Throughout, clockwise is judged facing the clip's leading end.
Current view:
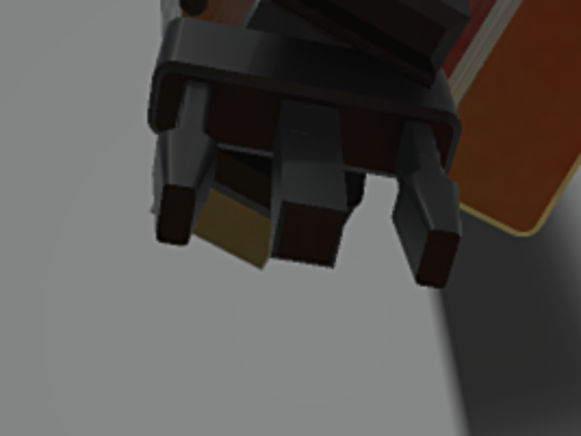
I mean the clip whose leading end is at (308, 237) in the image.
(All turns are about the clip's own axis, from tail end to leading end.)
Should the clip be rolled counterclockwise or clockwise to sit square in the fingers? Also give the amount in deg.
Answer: Clockwise, 17 degrees
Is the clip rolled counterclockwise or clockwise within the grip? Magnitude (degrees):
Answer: Counterclockwise, 17 degrees
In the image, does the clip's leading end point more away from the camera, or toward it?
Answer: Toward
